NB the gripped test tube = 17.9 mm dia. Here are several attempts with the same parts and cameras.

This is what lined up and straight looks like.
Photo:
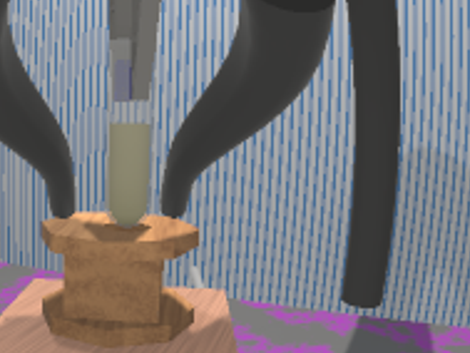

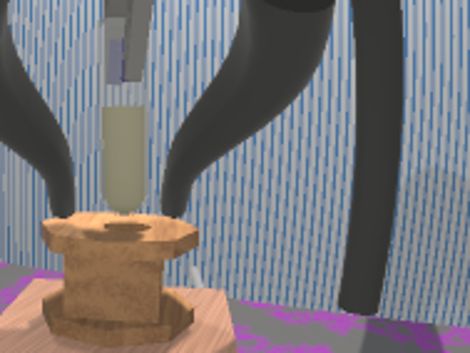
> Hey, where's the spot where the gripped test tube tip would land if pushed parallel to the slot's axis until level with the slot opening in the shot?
[124, 232]

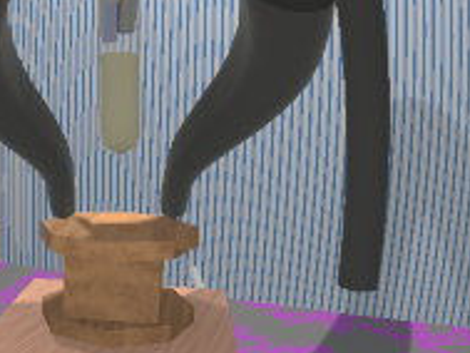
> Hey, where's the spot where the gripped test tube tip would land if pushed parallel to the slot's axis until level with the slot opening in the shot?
[118, 222]

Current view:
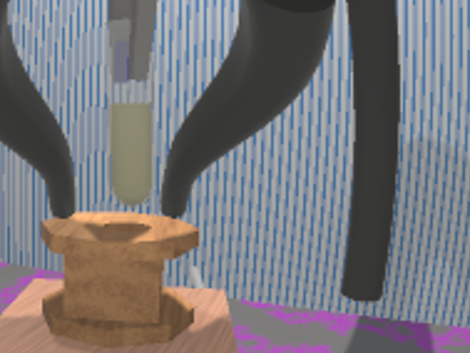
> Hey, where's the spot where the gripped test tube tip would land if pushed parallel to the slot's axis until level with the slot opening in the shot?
[131, 226]

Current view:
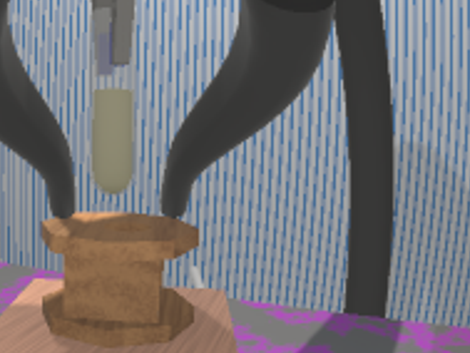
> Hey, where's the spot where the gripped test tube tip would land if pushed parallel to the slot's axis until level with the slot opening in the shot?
[111, 227]

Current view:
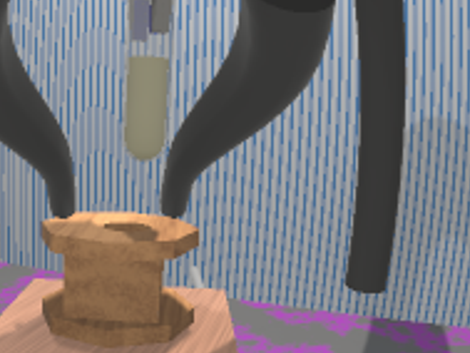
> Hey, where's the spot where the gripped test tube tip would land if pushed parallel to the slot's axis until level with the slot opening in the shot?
[141, 226]

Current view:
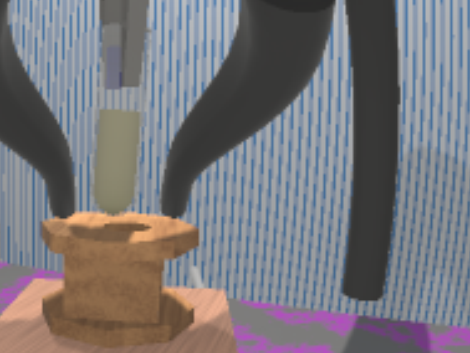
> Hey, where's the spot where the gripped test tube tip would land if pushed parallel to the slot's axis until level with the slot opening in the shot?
[111, 228]

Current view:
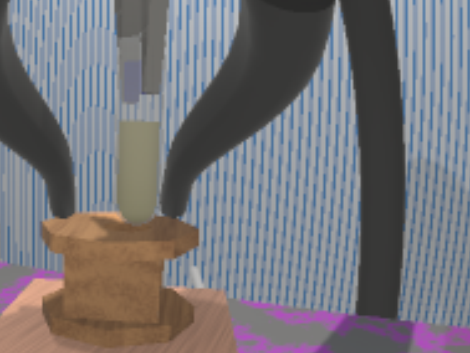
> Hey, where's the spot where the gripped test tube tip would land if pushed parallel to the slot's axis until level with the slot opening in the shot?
[135, 227]
